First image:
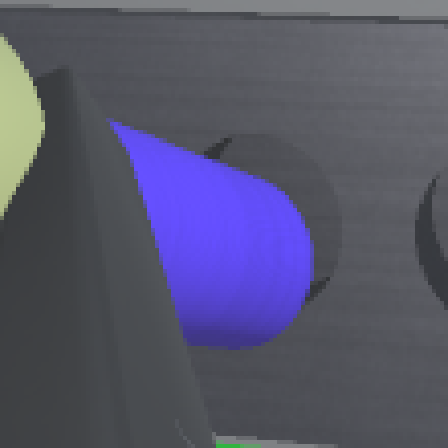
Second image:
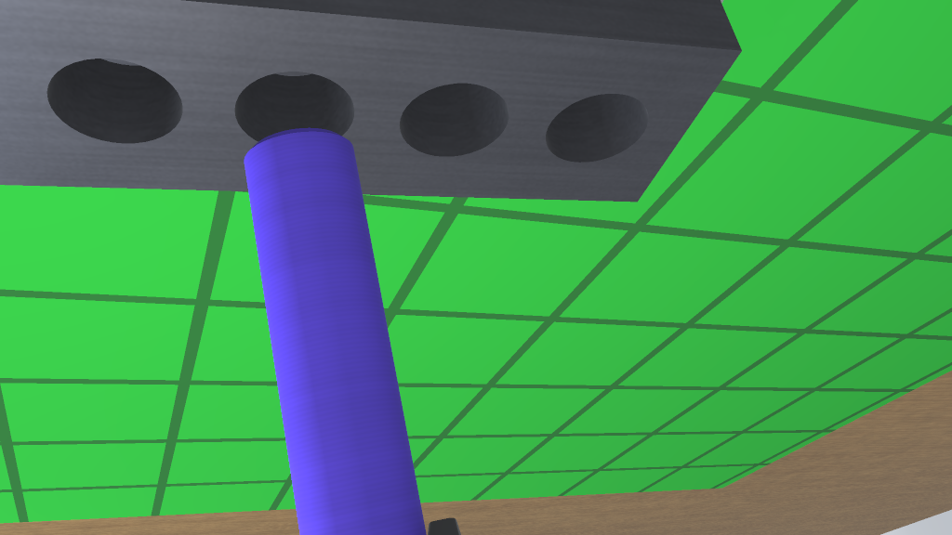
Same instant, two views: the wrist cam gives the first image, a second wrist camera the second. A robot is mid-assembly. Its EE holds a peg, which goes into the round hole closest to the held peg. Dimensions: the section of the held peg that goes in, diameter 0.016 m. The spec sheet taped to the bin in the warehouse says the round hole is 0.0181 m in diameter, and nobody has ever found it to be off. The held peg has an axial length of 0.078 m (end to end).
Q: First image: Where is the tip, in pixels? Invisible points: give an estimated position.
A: (238, 260)
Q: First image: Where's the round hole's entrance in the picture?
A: (256, 225)
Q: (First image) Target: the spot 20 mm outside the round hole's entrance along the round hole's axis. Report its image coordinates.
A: (212, 259)
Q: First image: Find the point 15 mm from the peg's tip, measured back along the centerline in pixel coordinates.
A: (183, 247)
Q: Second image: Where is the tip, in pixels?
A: (298, 149)
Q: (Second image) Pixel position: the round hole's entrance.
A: (295, 113)
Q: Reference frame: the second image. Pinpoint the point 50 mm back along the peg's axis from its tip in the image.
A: (356, 492)
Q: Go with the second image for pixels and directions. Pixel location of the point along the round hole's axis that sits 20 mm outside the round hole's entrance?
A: (300, 219)
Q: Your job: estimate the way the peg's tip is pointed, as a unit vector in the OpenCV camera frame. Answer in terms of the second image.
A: [-0.21, -0.94, 0.26]
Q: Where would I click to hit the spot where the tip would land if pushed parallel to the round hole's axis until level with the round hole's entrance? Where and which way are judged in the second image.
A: (296, 104)
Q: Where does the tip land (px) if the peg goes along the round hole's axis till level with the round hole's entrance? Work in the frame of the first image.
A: (256, 245)
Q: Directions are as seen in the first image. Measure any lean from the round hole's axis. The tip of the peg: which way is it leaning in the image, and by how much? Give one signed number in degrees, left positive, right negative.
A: -7°
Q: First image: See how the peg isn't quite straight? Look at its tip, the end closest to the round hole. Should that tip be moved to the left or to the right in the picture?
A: Left
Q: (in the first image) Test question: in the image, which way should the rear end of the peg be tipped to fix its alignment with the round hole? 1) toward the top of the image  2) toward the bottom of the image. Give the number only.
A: 2
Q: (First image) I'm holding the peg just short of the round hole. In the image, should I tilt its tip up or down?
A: Up
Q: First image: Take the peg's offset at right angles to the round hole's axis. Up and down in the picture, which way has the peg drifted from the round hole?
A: Down
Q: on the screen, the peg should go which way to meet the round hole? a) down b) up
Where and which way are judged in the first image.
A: b
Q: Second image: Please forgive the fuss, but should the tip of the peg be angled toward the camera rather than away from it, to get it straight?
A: No
